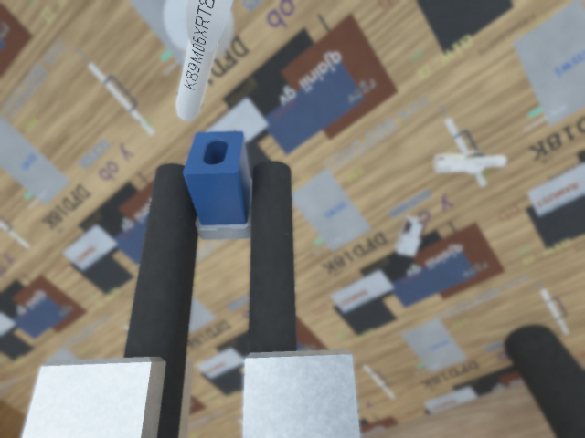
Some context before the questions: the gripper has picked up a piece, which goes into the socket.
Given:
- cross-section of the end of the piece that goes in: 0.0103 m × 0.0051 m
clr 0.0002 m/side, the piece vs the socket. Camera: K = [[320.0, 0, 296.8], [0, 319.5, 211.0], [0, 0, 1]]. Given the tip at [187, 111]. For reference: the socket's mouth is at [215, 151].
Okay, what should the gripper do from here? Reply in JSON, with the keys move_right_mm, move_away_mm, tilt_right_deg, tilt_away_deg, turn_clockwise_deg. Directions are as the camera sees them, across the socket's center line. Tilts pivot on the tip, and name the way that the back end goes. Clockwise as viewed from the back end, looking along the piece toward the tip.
{"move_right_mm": 4.2, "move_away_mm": -0.3, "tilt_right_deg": -24, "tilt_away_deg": 10, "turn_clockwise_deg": 0}

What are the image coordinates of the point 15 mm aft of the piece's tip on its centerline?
[202, 51]

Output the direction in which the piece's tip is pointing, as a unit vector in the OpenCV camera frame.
[-0.43, 0.61, 0.67]

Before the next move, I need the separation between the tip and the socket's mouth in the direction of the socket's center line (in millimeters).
12.0

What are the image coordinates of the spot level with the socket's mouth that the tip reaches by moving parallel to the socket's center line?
[199, 153]

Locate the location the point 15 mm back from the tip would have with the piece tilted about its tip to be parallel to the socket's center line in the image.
[168, 43]
